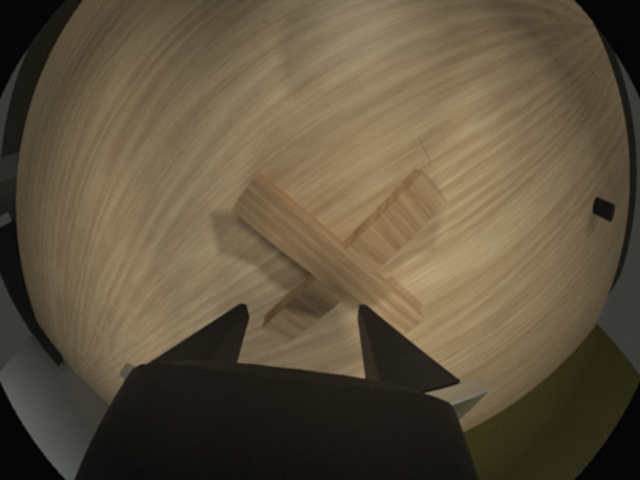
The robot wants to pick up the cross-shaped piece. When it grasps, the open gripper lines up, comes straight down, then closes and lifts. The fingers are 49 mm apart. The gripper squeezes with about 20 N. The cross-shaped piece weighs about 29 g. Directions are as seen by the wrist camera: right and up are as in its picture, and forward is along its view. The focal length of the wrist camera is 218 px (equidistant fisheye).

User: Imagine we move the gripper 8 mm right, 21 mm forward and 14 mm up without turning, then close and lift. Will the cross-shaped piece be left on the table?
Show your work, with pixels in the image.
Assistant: Open fingertips: [273, 273] and [366, 272]
Their height above the table: 5 mm
Way in: a finger hits the cross-shaped piece at [373, 271].
Answer: Yes

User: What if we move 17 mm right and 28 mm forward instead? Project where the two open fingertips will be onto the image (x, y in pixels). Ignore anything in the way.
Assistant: [292, 296] and [379, 294]

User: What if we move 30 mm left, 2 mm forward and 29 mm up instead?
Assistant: [190, 246] and [288, 245]
